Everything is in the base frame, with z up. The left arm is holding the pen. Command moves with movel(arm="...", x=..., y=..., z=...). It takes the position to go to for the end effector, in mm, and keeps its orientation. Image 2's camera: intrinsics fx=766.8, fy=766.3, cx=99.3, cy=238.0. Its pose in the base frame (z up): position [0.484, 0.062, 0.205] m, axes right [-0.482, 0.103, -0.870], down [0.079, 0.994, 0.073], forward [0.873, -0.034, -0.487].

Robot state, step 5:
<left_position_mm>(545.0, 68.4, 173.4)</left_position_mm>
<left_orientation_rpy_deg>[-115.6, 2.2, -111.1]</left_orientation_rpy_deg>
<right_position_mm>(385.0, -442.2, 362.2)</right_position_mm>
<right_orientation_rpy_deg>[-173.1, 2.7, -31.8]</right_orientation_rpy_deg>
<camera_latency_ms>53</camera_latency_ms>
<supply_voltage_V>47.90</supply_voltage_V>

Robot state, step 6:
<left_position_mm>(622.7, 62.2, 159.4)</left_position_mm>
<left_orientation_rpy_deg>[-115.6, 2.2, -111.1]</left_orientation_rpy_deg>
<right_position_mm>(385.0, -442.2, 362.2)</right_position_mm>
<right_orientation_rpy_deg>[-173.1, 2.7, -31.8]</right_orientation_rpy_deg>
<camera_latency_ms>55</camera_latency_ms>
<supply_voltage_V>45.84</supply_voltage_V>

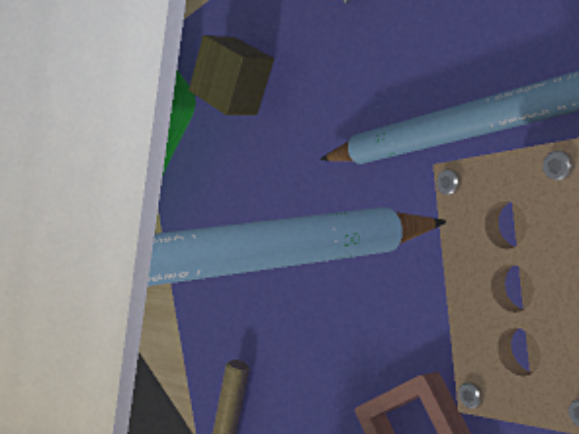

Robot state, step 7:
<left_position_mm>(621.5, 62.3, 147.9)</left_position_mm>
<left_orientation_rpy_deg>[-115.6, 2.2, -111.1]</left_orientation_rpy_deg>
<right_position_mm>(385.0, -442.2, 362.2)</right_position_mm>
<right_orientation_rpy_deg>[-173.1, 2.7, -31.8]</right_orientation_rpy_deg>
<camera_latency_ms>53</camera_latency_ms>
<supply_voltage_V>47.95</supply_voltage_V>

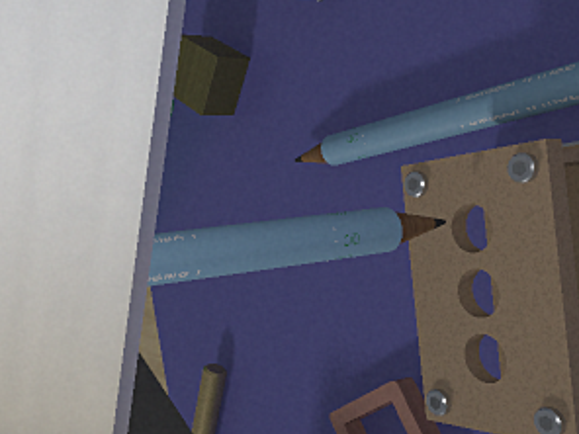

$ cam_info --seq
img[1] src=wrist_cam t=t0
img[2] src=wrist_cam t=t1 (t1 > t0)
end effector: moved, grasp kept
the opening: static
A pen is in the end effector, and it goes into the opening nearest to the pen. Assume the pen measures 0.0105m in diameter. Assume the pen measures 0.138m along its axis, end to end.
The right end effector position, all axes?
(385.0, -442.2, 362.2)

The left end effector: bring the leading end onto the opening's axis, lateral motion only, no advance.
movel(arm="left", x=620.2, y=64.5, z=148.0)
